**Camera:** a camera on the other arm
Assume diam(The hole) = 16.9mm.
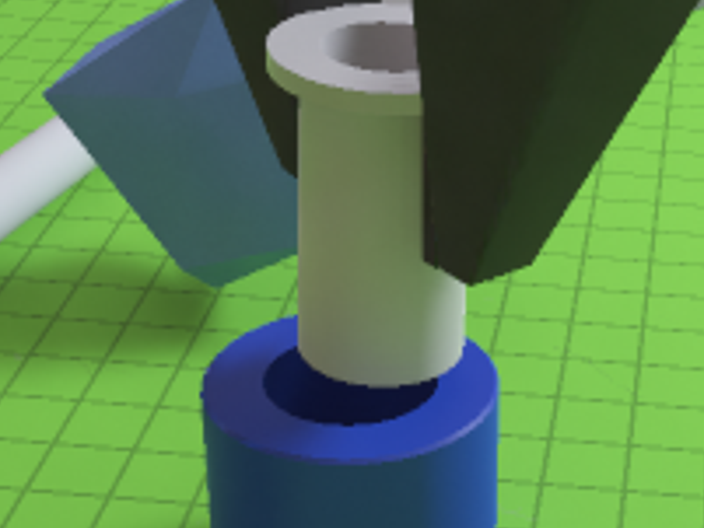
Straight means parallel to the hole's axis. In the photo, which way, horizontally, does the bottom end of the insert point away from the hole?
Left

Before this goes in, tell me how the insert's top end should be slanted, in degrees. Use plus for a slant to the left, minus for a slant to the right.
+2°

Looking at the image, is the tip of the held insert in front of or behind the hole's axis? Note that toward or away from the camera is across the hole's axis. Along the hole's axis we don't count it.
behind

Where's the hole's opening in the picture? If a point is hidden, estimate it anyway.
x=351, y=378

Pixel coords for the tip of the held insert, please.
x=380, y=343

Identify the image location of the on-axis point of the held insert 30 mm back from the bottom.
x=389, y=52

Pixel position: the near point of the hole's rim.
x=351, y=425

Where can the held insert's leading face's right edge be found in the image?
x=462, y=344

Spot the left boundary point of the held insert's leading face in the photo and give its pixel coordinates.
x=297, y=342

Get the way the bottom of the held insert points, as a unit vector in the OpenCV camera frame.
[-0.08, 0.86, 0.50]

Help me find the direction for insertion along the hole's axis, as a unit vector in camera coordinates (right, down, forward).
[-0.04, 0.86, 0.51]

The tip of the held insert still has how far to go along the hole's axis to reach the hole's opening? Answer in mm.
3 mm

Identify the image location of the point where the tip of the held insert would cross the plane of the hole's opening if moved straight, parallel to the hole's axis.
x=381, y=368

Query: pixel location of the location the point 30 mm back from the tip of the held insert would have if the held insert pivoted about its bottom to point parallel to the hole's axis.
x=376, y=52

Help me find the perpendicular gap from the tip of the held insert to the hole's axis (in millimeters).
3 mm
